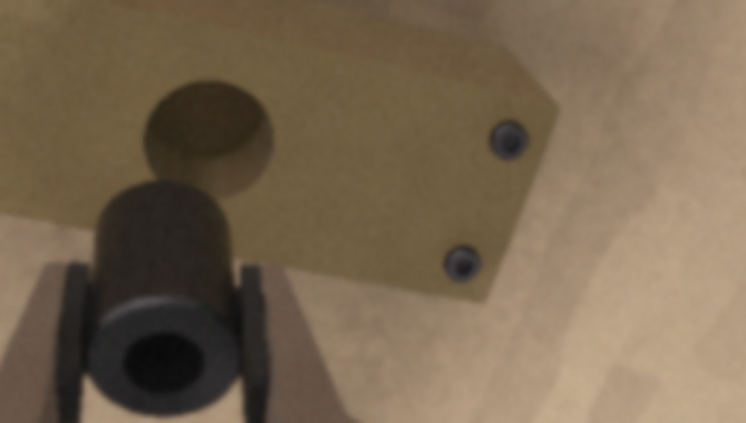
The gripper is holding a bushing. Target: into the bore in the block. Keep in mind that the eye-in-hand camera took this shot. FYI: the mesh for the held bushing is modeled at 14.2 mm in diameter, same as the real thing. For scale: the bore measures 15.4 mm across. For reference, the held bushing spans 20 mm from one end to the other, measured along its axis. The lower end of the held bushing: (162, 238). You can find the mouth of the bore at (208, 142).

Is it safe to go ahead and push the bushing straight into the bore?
Not yet. Swing the bushing's rear end 5.7 degrees towards the camera, pivoting on its leading end. Shift the bushing 6 mm right and 3 mm towards the camera. Then slide it straight in.
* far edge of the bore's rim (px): (211, 201)
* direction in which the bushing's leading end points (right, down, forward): [-0.01, -0.53, 0.85]
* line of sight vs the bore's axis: 23.1 degrees
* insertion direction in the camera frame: [-0.01, -0.45, 0.90]

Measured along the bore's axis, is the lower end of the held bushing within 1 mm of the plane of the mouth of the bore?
no
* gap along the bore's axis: 18 mm
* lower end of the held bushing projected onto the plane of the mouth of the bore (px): (162, 167)
